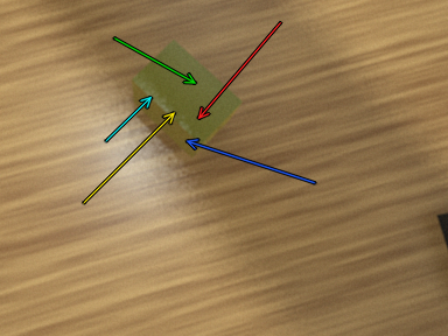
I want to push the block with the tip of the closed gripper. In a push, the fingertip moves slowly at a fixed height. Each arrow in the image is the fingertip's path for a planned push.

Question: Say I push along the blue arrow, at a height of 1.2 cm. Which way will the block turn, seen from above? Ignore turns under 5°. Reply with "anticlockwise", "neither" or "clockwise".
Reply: clockwise
